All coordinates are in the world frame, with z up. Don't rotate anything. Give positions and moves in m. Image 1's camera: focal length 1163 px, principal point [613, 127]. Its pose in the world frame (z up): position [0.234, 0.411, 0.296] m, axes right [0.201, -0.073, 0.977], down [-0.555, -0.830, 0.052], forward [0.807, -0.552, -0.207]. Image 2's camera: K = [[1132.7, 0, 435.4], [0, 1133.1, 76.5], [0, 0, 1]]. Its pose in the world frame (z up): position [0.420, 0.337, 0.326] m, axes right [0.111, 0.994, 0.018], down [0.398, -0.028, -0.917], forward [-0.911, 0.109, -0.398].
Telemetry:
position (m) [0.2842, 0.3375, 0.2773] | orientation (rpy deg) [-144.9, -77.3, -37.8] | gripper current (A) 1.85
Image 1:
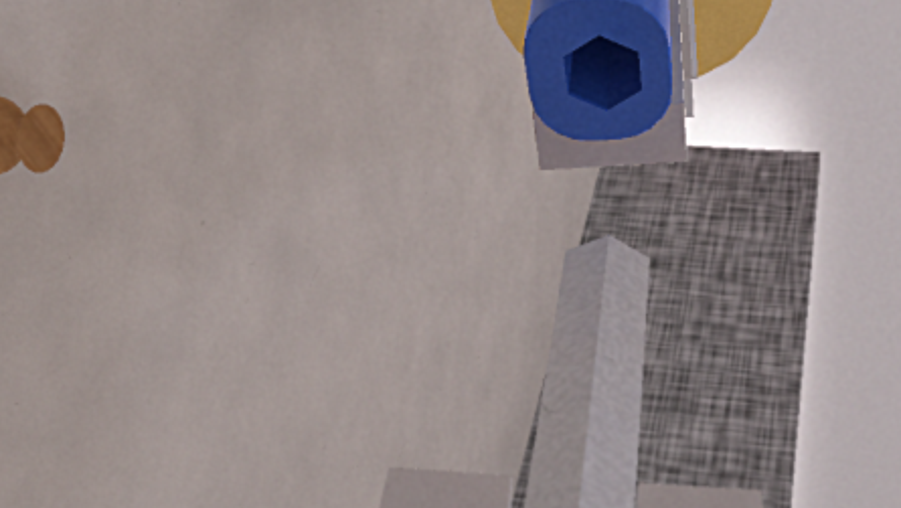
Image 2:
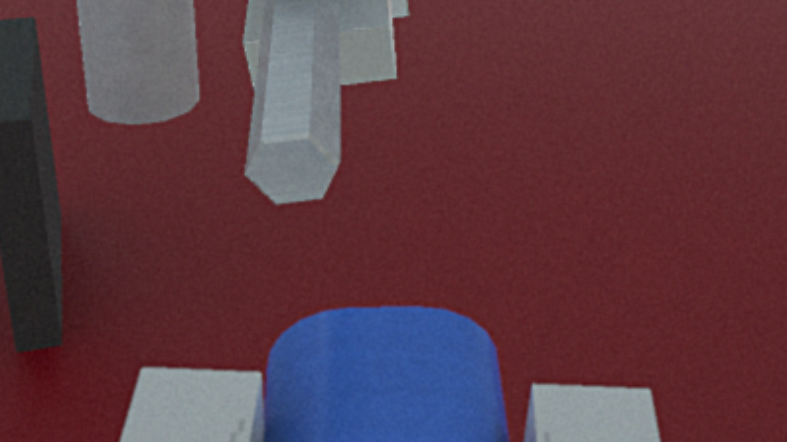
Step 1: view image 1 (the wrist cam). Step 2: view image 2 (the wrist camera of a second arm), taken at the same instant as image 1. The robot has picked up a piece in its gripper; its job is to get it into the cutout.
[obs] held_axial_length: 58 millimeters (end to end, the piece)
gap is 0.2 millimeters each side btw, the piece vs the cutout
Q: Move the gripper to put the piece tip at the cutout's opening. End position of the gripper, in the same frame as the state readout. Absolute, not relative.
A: [0.3098, 0.3446, 0.2720]
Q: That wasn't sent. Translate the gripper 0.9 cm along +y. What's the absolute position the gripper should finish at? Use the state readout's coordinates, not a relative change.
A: [0.2842, 0.3465, 0.2773]
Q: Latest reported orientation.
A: [-144.9, -77.3, -37.8]
